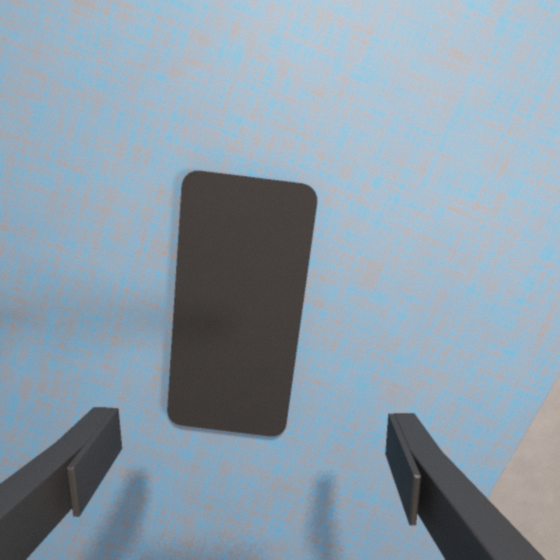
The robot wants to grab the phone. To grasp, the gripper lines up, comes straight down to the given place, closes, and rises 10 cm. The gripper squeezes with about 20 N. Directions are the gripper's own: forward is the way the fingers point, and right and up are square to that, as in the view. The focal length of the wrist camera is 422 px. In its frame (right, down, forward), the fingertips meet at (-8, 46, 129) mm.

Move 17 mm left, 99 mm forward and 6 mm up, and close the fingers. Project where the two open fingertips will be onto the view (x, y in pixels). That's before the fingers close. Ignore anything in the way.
(161, 311) and (313, 313)

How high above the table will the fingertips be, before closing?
3 mm

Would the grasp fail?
No

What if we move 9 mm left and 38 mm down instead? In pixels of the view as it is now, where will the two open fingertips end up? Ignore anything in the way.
(102, 530) and (349, 537)

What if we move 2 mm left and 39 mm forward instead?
(154, 371) and (359, 375)

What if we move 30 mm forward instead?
(152, 383) and (368, 386)

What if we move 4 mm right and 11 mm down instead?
(137, 461) and (397, 466)
